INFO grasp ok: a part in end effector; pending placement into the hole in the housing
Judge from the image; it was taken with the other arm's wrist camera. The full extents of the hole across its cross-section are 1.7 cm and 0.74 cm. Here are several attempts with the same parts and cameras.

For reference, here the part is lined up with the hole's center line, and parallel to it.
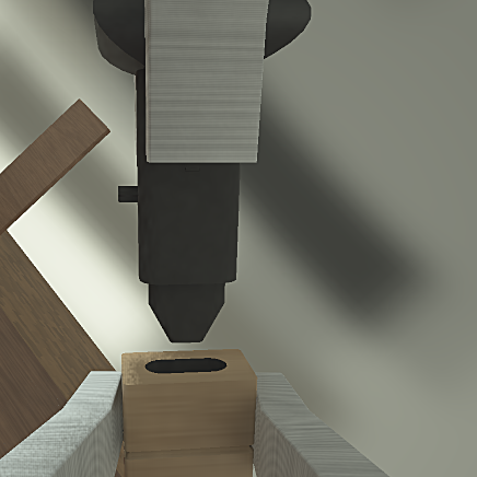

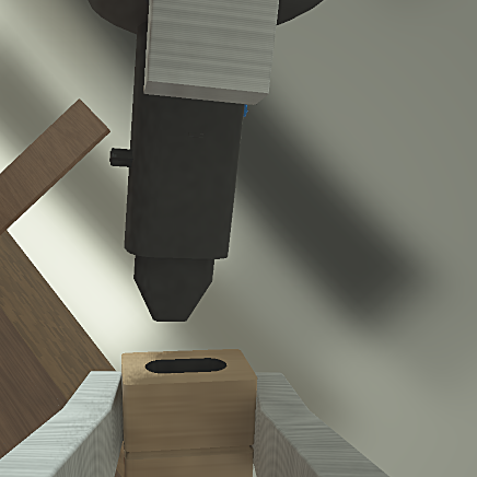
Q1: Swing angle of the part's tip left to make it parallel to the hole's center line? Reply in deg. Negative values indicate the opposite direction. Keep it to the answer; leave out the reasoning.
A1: -5
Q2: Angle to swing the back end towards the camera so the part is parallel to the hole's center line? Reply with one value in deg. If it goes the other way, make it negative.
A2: 0
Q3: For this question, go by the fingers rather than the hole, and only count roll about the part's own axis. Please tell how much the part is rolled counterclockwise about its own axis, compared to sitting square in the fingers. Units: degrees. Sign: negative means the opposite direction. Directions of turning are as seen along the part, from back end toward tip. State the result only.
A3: 9
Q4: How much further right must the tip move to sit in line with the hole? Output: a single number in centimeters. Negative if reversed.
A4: 0.33
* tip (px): (170, 319)

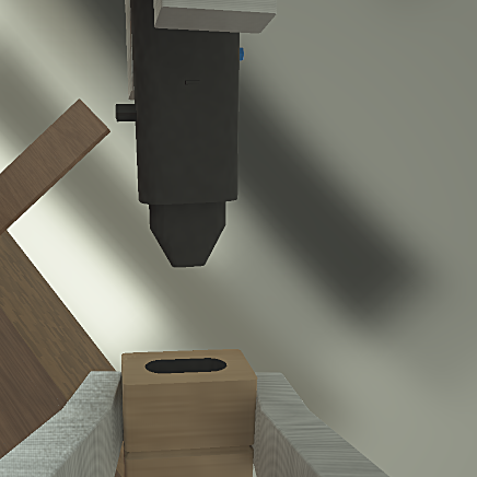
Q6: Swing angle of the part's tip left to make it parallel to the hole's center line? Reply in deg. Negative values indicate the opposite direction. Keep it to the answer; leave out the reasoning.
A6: 1
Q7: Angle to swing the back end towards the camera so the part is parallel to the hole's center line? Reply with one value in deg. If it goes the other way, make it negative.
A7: -2
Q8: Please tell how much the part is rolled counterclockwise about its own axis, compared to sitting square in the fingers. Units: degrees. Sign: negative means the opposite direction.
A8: 0
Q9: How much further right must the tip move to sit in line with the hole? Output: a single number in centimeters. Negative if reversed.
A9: -0.03
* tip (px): (188, 265)

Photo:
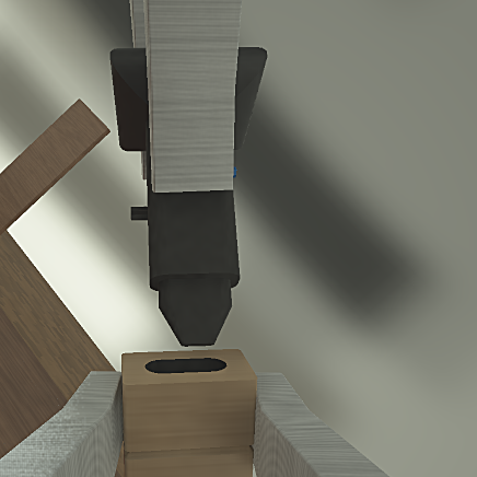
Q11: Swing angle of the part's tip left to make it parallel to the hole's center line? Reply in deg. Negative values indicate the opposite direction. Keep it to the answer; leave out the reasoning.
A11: 4
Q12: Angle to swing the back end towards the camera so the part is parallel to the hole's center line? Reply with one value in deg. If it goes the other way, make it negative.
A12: 33
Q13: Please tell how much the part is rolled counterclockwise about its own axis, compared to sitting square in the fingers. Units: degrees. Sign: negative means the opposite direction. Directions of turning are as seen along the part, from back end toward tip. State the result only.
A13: -4
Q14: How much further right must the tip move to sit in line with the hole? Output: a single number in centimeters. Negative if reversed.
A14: -0.23
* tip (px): (197, 344)

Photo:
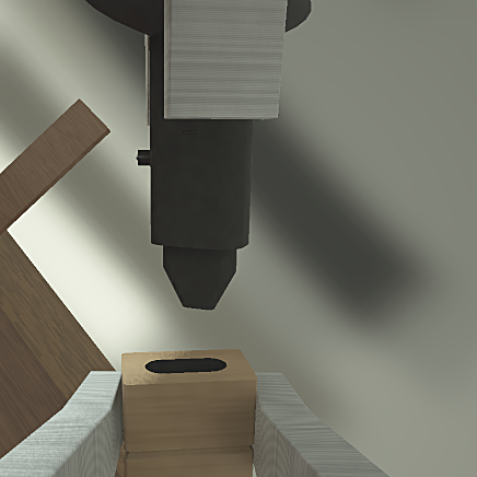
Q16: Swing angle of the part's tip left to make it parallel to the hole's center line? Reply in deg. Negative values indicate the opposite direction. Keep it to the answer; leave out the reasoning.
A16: 0
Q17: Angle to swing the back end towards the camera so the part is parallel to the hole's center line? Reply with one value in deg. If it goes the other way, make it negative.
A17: 0
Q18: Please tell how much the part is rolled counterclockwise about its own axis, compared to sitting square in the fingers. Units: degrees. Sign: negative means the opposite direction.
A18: -29
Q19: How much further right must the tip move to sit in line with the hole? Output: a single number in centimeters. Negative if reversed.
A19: -0.24
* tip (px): (198, 307)

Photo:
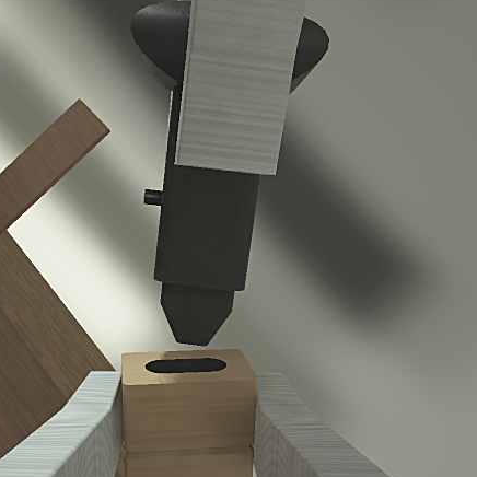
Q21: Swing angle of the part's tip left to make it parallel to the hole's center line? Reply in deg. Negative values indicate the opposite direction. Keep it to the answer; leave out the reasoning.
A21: -6
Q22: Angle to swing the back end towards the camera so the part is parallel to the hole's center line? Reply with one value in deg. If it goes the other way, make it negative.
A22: 4
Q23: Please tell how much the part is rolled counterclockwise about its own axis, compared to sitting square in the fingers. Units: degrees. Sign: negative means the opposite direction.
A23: -8
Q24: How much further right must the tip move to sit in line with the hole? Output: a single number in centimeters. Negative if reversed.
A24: -0.11
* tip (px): (191, 343)

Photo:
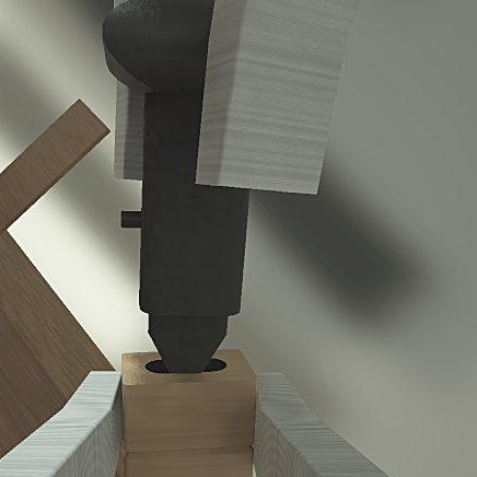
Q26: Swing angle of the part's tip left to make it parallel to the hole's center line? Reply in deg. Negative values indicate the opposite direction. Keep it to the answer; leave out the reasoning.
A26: -2
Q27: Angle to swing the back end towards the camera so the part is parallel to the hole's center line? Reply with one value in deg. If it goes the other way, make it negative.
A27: -1
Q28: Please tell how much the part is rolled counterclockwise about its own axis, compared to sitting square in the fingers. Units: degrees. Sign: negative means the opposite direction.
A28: -16
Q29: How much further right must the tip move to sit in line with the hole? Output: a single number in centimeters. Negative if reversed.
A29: 0.01
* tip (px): (185, 370)

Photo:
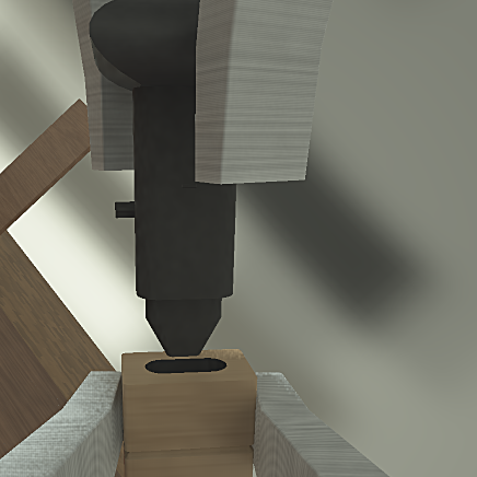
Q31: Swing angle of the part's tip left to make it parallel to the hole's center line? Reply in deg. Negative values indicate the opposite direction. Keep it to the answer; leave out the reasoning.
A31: 0
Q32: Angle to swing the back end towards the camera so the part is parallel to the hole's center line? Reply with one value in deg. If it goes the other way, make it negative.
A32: 0
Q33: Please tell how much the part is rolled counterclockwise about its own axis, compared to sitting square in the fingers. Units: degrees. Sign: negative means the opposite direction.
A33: -23
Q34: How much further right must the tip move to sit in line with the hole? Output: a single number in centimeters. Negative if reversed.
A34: 0.06
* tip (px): (183, 354)
